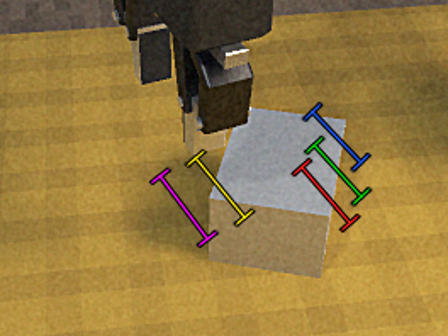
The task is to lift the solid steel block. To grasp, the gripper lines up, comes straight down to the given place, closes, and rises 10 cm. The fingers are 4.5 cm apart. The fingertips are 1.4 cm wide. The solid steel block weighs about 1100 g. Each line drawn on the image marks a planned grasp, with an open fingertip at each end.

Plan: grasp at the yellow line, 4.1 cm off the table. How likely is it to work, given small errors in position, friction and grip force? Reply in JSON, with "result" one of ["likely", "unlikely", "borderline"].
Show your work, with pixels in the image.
Open fingertips: [195, 158] and [244, 217]
Way in: clear.
Between the pads: nothing. They close 0.3 cm short of it.
Answer: {"result": "unlikely"}
